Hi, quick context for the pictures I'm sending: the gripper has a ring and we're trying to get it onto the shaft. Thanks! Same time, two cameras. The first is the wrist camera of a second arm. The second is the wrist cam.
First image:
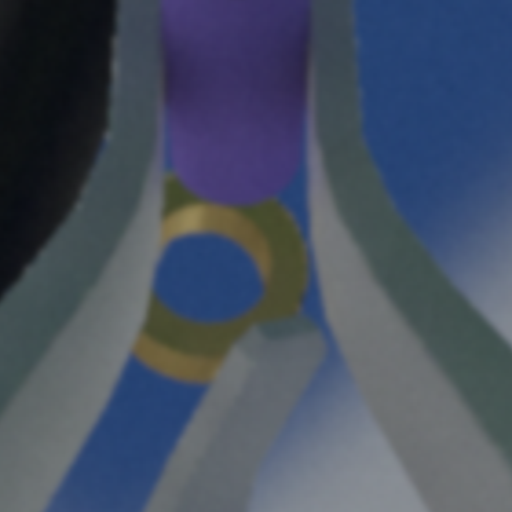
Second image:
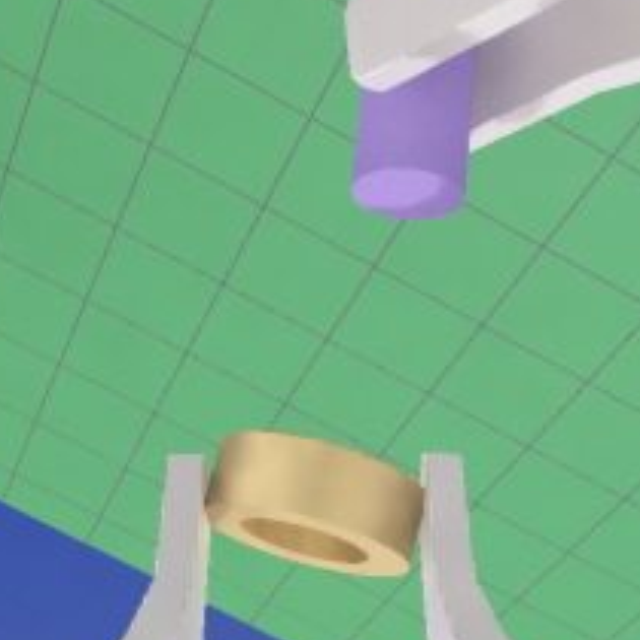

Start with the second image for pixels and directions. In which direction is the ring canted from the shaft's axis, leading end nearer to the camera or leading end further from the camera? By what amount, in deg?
0.2° further
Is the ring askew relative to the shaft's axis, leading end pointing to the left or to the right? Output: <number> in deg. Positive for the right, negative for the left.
9.5
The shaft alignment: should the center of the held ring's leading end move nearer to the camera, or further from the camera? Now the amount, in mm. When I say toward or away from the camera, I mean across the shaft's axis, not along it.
0.6 mm nearer
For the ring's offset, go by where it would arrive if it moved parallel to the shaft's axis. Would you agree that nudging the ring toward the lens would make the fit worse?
No
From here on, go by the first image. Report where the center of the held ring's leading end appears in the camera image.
(208, 262)
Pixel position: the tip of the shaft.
(236, 148)
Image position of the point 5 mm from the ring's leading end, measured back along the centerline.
(204, 280)
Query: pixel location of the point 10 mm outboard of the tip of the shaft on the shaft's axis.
(236, 209)
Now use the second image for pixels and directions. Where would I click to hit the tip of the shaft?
(407, 195)
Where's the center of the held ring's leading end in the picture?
(324, 470)
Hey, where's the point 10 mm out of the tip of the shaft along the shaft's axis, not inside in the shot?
(399, 291)
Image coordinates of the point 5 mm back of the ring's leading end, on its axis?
(310, 520)
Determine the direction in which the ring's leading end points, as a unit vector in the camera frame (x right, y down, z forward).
[0.26, -0.94, 0.22]
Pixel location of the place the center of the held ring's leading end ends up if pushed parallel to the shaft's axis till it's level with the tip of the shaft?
(352, 192)
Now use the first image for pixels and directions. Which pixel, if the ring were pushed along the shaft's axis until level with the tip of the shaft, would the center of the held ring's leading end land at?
(204, 102)
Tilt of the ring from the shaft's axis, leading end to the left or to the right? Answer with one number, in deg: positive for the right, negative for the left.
5.7
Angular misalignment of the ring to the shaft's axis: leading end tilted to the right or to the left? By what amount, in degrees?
5.7° right
